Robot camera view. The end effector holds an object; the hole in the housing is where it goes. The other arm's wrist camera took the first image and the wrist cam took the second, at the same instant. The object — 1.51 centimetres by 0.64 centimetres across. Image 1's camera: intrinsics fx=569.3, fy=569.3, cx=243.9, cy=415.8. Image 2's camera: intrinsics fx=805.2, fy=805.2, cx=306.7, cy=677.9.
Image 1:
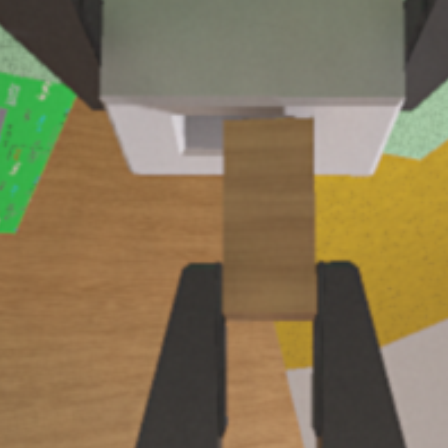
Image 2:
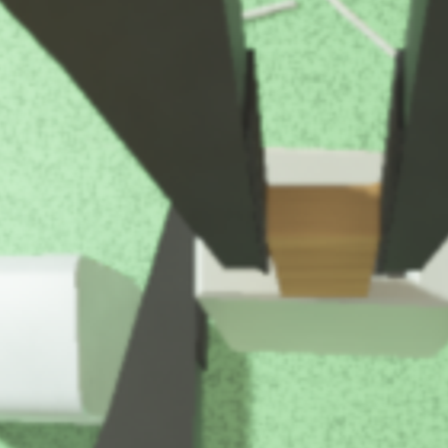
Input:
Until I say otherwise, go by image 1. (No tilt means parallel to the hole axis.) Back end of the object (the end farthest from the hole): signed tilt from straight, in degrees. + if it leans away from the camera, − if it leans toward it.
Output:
2°

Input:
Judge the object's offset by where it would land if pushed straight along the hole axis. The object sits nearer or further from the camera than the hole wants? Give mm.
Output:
Nearer, 7 mm.

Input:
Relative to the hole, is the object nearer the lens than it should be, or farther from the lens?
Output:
Nearer

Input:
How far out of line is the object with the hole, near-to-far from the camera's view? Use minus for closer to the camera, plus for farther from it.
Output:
-7 mm

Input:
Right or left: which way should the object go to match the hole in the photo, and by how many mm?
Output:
Left, 6 mm
